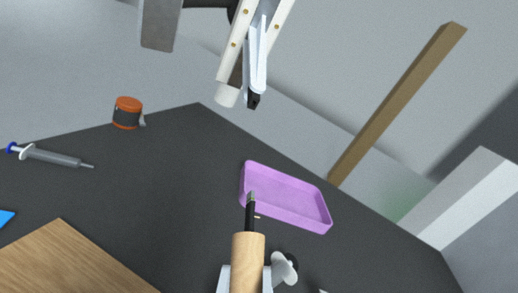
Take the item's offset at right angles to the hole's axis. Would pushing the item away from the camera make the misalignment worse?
Yes
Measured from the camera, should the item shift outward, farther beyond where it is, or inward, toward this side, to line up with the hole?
Inward
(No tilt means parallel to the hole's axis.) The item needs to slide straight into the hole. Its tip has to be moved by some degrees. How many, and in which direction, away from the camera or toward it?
5 degrees, away from the camera.
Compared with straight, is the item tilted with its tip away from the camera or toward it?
It's tilted with its tip toward the camera.
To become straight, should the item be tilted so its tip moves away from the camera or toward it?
It should be tilted so its tip moves away from the camera.
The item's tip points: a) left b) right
b
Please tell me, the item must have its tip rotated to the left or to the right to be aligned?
To the left.
